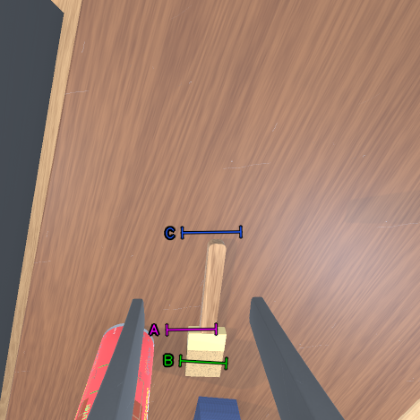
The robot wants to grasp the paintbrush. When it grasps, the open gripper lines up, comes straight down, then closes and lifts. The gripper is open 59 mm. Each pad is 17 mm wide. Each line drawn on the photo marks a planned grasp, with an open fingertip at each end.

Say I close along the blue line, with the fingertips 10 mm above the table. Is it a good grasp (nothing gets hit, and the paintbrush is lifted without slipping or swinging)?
No.
